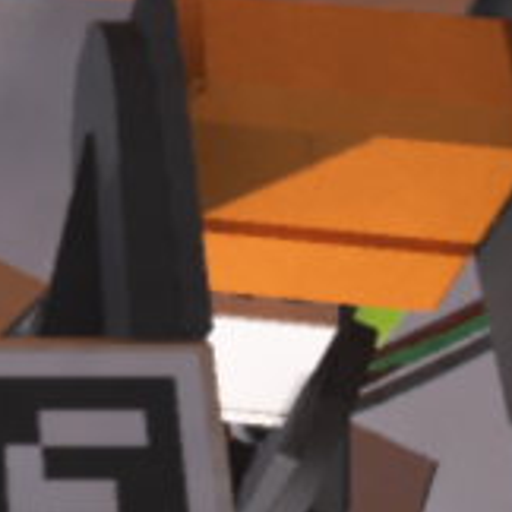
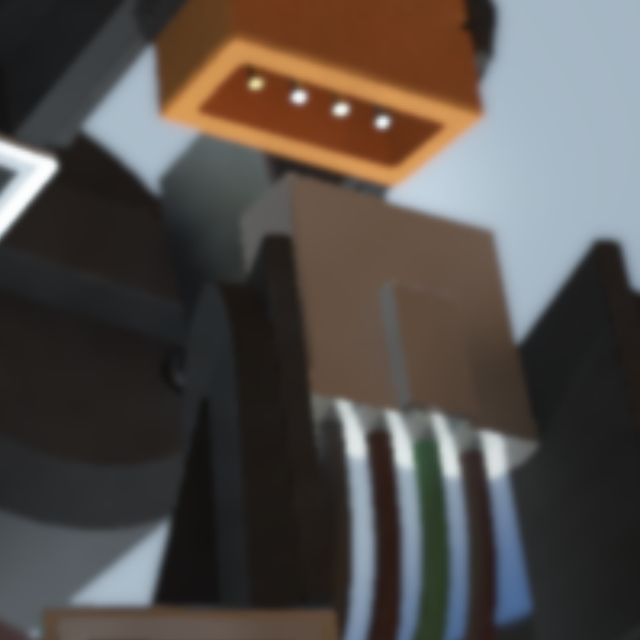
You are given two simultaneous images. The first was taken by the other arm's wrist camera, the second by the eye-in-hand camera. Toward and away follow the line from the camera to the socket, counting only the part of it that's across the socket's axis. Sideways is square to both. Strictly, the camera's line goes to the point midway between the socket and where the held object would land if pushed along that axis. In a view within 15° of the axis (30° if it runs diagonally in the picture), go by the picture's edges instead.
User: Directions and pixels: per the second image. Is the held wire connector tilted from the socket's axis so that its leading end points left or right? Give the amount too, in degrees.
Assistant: 0°
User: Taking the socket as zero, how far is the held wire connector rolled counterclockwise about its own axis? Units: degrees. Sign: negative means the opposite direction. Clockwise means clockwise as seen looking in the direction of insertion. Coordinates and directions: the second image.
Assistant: 0
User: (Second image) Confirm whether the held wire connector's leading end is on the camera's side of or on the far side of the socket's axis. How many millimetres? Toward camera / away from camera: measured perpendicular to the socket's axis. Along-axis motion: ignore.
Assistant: Camera's side, 0.1 mm
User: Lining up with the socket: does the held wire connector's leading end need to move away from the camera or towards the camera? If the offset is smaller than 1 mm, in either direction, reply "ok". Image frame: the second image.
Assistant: ok
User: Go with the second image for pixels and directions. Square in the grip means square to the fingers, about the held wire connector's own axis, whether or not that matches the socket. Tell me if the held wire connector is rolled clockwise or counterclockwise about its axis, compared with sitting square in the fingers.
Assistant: Clockwise
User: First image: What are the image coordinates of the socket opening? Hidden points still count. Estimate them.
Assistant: [273, 237]
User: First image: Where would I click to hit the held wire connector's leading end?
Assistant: [223, 284]
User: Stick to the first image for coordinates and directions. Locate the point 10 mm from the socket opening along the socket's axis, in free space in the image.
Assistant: [246, 299]
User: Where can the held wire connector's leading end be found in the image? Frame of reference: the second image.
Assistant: [368, 221]
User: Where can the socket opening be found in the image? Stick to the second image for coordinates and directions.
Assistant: [322, 118]
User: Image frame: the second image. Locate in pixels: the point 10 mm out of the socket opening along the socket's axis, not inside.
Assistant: [336, 220]
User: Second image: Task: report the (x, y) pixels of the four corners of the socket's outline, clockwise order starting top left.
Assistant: [241, 60], [449, 124], [394, 170], [193, 111]
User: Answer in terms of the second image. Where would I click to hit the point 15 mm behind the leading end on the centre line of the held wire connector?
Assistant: [394, 393]
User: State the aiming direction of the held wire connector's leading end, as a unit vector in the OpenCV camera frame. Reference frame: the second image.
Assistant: [0.00, -0.88, 0.47]
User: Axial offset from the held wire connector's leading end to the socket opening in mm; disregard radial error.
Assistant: 10.6 mm
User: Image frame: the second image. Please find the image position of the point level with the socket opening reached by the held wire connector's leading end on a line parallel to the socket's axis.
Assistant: [352, 112]
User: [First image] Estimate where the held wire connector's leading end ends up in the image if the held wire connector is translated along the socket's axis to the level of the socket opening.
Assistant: [250, 218]
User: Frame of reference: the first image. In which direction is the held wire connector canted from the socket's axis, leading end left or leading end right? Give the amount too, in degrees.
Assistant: 0°
